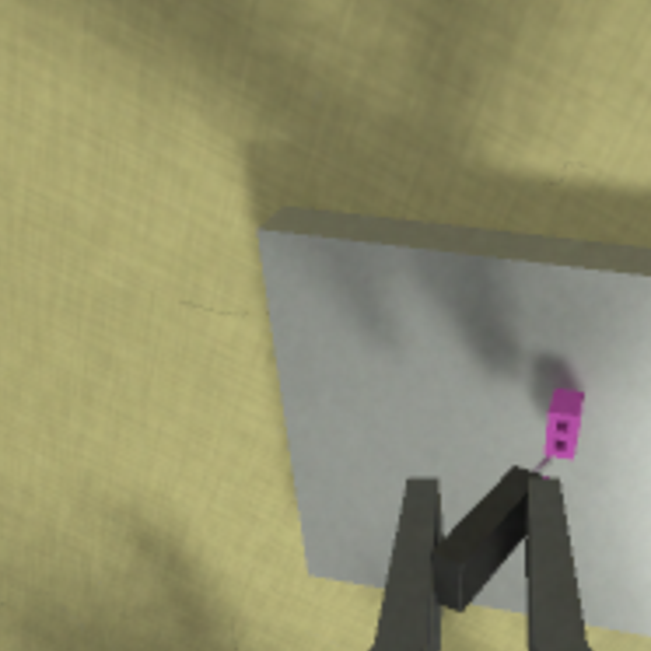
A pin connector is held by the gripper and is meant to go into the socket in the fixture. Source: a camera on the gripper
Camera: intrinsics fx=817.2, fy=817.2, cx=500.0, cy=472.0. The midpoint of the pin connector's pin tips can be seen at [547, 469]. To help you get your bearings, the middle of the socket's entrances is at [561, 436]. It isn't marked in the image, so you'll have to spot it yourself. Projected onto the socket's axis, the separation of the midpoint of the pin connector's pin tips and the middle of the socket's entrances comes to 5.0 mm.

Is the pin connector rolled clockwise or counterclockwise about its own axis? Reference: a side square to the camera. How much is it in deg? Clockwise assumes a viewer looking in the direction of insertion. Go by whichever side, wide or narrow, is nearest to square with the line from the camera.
Can't tell exactly from this view: probably between 14 deg counterclockwise and 48 deg counterclockwise. I'd look again from closer, or from another side.

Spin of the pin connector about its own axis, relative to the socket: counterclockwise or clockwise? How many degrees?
Unclear from this view: somewhere between 8 deg clockwise and 26 deg counterclockwise. I'd look again from closer, or from another side.

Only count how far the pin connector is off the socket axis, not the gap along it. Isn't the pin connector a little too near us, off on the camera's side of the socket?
No

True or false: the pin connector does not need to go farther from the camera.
True

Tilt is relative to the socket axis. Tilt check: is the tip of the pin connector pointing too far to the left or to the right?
right

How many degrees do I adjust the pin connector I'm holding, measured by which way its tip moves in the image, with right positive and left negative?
-17°

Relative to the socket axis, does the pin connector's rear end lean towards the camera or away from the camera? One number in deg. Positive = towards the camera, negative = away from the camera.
2

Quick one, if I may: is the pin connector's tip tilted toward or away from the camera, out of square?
Away

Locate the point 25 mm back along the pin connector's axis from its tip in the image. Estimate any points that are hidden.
[464, 562]

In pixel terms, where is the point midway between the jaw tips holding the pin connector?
[484, 518]

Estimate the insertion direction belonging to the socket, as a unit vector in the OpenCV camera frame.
[0.20, -0.60, 0.78]

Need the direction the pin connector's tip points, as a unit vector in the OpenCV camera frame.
[0.46, -0.47, 0.75]

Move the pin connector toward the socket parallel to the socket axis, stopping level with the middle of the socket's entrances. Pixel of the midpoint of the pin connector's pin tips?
[552, 450]
